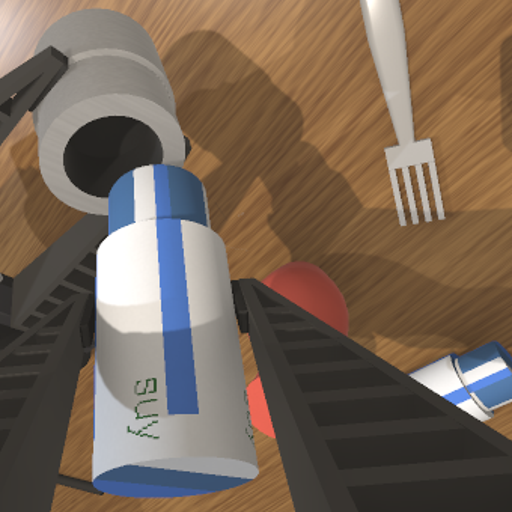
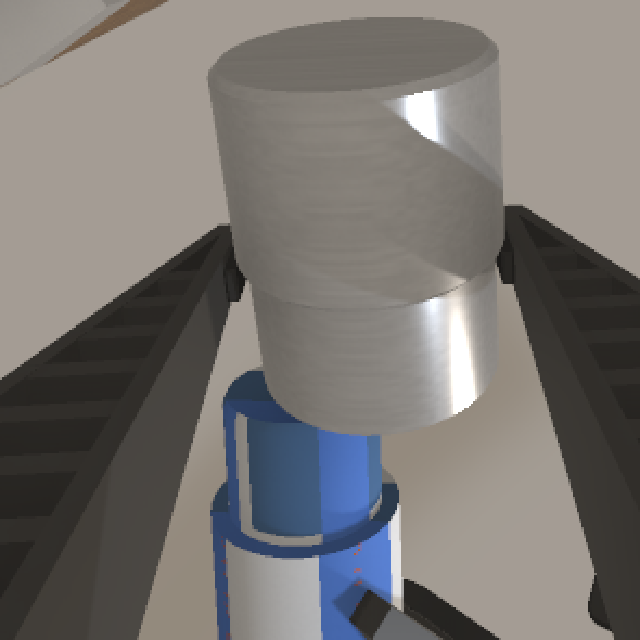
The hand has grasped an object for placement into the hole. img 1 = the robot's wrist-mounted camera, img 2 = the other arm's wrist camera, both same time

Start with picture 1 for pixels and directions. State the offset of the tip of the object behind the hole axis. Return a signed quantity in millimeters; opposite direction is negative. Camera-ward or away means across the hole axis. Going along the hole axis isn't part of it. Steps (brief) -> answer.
Picture 1: tip at x=157, y=195, hole at x=113, y=159
Picture 2: tip at x=301, y=387, hole at x=380, y=353
Let g be the gap along the axis, d the offset away from picture 1's camera, and s the offset to the right in picture 1
s ≈ 9.0 mm
In picture 1 it looks 11.6 mm out along the axis: 0.58 g + 0.81 d - 0.04 s = 11.6
In picture 2 it looks -13.8 mm across the axis (right is positive): -0.8 d - 0.6 s = -13.8
Solving: g = 6.0 mm, d = 10.5 mm
=> 10.5
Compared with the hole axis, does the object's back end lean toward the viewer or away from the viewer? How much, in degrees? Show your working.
Tip at x=157, y=195
50 mm back along its center line: x=169, y=376
If it were straight, that would be at x=198, y=349
The difference has a component of 24.8 px away from the viewer
At about 2.73 px/mm, that's 24.8 / 2.73 = 9.1 mm
Its back end leans asin(9.1 / 50) = 10° that way, so its tip points toward the viewer
=> away, 10 deg
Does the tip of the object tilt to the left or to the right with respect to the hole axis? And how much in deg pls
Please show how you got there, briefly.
Tip at x=157, y=195
50 mm back along its center line: x=169, y=376
If it were straight, that would be at x=198, y=349
The difference has a component of 34.7 px to the left
At about 4.82 px/mm, that's 34.7 / 4.82 = 7.2 mm
Its back end leans asin(7.2 / 50) = 8° that way, so its tip points to the right
=> right, 8 deg
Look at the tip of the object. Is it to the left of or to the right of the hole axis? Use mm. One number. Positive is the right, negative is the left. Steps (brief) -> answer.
Tip at x=157, y=195, hole at x=113, y=159
Gap along the axis ≈ 5.9 mm
Pushed straight in, it lands at x=153, y=182
Its miss has a component of 33.7 px to the right
Scale that way ≈ 3.73 px/mm
Offset = 33.7 / 3.73 = 9.0 mm
=> 9.0
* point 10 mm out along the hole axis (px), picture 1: x=118, y=182
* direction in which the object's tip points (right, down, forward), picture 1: [-0.06, -0.79, 0.61]
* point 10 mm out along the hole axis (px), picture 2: x=385, y=403
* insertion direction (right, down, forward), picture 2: [-0.08, -0.94, -0.34]
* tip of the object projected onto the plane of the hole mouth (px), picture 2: x=297, y=358
